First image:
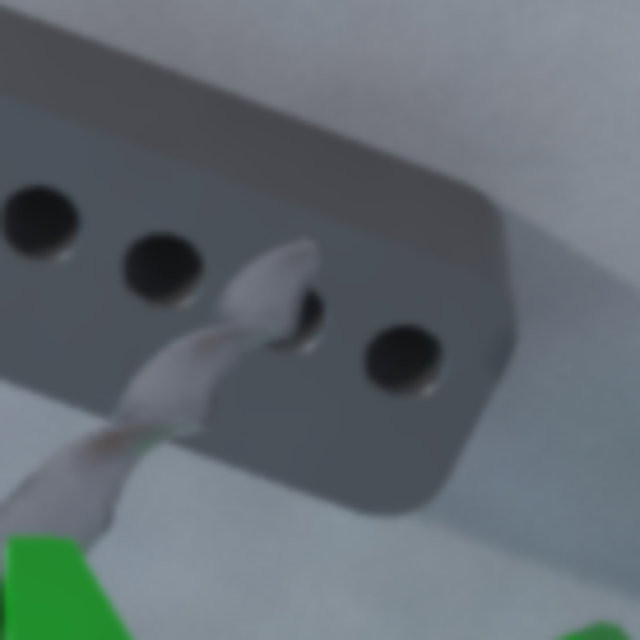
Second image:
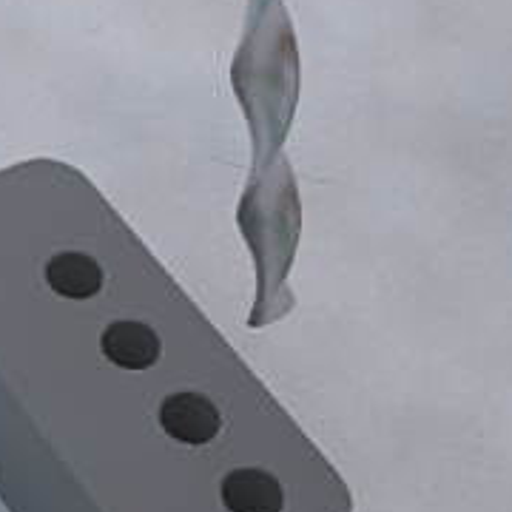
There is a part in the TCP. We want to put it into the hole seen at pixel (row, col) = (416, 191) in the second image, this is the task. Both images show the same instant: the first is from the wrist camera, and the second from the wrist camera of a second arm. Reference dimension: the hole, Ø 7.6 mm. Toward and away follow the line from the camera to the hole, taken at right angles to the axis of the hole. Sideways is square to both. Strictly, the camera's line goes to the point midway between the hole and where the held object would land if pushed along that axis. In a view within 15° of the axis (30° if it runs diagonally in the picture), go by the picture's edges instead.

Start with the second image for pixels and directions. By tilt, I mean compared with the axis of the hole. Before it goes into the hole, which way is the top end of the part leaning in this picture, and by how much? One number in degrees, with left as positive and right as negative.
20°
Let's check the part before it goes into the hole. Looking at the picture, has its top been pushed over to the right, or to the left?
Left
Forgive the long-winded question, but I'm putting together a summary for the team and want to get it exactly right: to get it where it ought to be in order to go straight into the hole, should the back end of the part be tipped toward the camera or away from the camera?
Toward
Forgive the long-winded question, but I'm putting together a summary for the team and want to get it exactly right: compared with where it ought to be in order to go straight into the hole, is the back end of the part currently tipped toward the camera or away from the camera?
Away
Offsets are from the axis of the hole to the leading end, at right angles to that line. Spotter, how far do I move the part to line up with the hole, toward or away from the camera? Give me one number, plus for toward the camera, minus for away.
+10.0 mm
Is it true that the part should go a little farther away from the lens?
No
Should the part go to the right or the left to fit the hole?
It should go to the left.
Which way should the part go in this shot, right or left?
It should go left.
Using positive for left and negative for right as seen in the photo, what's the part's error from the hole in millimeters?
-3.4 mm
